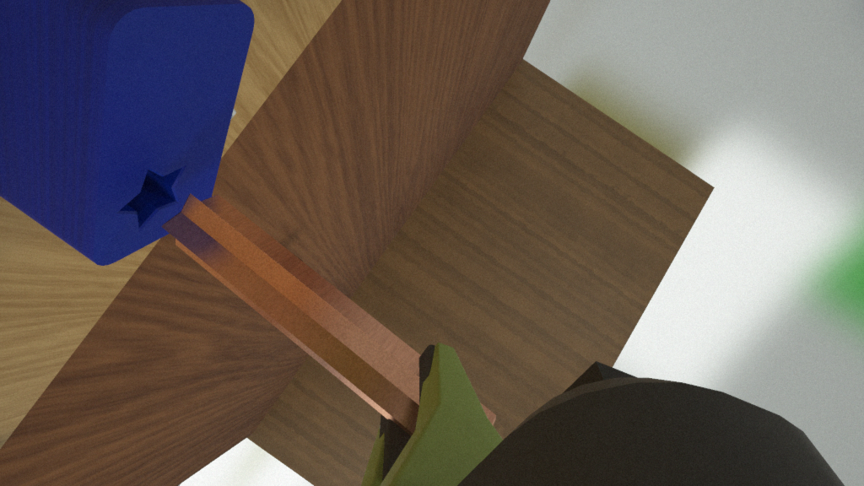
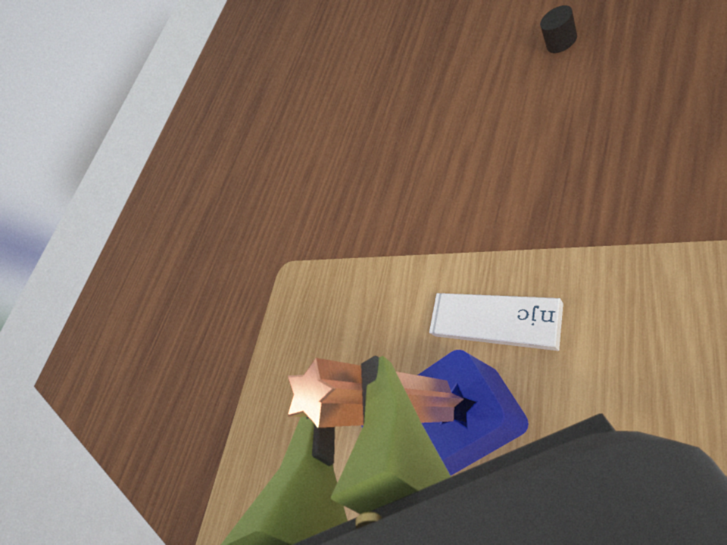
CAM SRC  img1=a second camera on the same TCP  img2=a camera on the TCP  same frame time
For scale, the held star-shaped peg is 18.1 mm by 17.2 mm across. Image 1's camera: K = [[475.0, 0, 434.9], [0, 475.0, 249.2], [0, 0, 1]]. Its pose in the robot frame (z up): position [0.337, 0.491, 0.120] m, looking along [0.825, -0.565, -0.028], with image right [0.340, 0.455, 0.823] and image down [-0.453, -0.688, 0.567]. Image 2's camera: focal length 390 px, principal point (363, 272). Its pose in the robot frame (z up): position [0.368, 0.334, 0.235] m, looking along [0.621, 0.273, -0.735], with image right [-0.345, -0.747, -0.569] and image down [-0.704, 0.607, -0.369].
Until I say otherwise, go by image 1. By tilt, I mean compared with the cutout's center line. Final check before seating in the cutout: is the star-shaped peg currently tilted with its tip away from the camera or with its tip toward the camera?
It is tilted with its tip 5° away from the camera.
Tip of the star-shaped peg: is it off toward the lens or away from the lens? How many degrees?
Away from the lens, 5°
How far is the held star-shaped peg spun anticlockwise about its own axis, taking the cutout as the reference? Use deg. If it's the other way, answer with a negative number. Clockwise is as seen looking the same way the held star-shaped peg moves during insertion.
-5
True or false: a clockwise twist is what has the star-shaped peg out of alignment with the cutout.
True
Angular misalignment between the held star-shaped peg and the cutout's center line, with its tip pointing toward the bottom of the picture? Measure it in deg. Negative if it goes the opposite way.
-4
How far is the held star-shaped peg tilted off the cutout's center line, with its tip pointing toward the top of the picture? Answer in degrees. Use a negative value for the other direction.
+4
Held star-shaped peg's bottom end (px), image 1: (190, 215)
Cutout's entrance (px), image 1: (155, 196)
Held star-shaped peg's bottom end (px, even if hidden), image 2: (444, 401)
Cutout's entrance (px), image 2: (455, 406)
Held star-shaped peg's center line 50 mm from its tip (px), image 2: (393, 398)
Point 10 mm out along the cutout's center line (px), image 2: (446, 403)
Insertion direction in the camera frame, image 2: [0.57, 0.37, 0.73]
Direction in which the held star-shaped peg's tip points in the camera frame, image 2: [0.54, 0.28, 0.79]
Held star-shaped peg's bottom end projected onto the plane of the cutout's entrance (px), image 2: (453, 403)
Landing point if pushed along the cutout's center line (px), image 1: (159, 194)
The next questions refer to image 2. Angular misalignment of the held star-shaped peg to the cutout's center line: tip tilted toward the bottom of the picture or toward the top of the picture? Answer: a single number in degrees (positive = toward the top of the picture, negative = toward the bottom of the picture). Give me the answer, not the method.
+5
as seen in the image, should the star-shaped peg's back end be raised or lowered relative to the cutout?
it should be raised.
